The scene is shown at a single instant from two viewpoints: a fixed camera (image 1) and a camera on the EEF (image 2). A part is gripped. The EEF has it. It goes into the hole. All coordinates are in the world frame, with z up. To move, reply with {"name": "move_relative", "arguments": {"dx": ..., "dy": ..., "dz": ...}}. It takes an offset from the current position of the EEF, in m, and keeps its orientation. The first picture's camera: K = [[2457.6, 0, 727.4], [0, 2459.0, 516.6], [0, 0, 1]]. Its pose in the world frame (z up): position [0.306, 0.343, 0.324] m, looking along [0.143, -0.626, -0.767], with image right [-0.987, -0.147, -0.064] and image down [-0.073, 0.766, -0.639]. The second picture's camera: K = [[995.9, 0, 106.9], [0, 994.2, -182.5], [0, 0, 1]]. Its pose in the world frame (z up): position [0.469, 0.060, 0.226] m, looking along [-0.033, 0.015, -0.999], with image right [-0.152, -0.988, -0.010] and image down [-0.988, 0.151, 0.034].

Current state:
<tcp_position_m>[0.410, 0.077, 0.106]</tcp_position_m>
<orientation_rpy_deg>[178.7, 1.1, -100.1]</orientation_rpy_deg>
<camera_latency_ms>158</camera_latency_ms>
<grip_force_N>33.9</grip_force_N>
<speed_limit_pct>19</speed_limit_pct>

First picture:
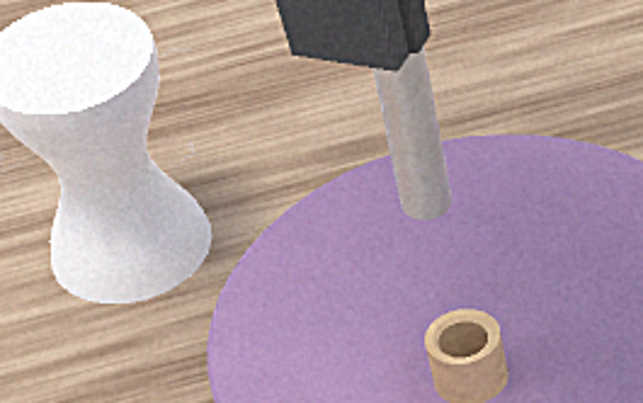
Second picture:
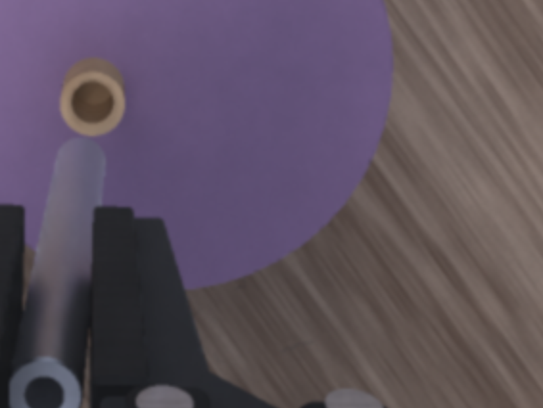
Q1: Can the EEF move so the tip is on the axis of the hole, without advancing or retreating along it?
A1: {"name": "move_relative", "arguments": {"dx": -0.001, "dy": -0.001, "dz": 0.000}}

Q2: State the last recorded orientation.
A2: [178.7, 1.1, -100.1]
